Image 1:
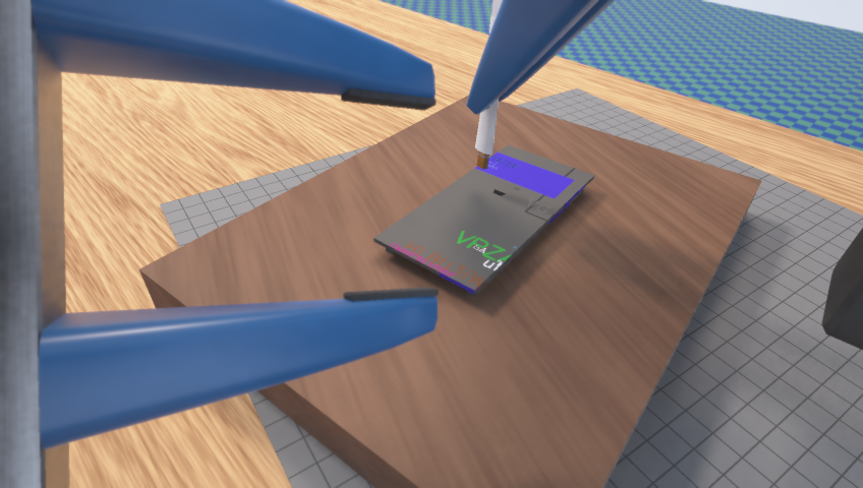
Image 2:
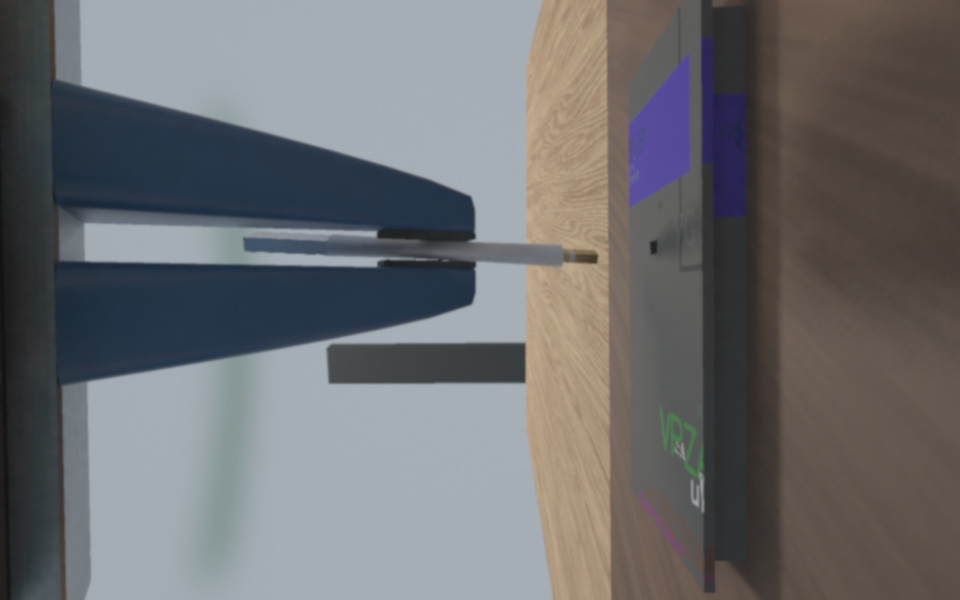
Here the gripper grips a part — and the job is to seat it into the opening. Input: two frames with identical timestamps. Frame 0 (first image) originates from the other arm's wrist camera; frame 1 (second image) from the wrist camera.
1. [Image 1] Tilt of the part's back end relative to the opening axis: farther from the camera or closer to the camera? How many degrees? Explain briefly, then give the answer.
Tip at (481, 167)
20 mm back along its center line: (488, 115)
If it were straight, that would be at (486, 116)
The difference has a component of 1.2 px farther from the camera
At about 1.22 px/mm, that's 1.2 / 1.22 = 1.0 mm
Its back end leans asin(1.0 / 20) = 3° that way, so its tip points closer to the camera
So: 3° farther
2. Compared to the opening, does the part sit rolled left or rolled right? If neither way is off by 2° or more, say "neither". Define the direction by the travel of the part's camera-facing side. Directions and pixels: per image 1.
Left
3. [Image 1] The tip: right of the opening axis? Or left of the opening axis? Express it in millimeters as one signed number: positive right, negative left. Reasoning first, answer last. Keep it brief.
Tip at (481, 167), opening at (498, 192)
Gap along the axis ≈ 8.7 mm
Pushed straight in, it lands at (479, 187)
Its miss has a component of 19.3 px left
Scale that way ≈ 2.67 px/mm
Offset = 19.3 / 2.67 = 7.2 mm
So: -7.2
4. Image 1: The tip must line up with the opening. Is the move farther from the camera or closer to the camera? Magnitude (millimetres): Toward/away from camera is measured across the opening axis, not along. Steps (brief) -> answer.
Image 1: tip at (481, 167), opening at (498, 192)
Image 2: tip at (596, 257), opening at (653, 247)
Let g be the gap along the axis, d the offset away from image 1's camera, and s the offset to the right in image 1
s ≈ -7.2 mm
In image 1 it looks 8.8 mm out along the axis: 0.85 g + 0.53 d + 0.01 s = 8.8
In image 2 it looks 1.8 mm across the axis (down is positive): -0.83 d - 0.56 s = 1.8
Solving: g = 8.8 mm, d = 2.7 mm
So: 2.7 mm closer
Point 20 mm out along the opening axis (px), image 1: (504, 144)
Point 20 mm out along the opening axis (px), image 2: (541, 249)
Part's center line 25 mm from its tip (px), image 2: (467, 251)
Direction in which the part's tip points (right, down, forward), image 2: [1.00, 0.05, -0.03]
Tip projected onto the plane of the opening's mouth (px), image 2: (642, 256)
